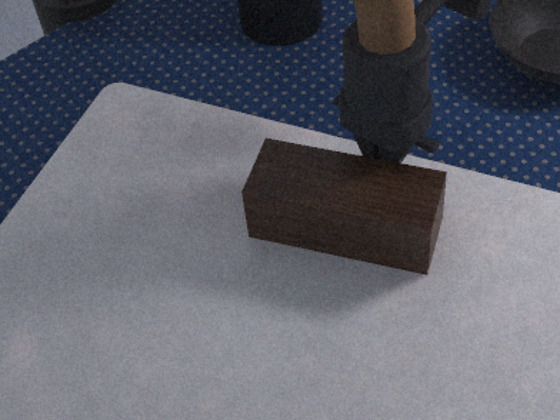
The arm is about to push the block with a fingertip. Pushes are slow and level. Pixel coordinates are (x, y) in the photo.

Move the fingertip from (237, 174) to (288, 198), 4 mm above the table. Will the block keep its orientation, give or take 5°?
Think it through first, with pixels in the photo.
In the photo, it goes mostly right.
The center of mass is at (345, 205). Projected to the push's height, it's at (345, 223).
The push's line passes through the center of mass.
Pushing right, through the center of mass, slides it with almost no turn.
Answer: Yes
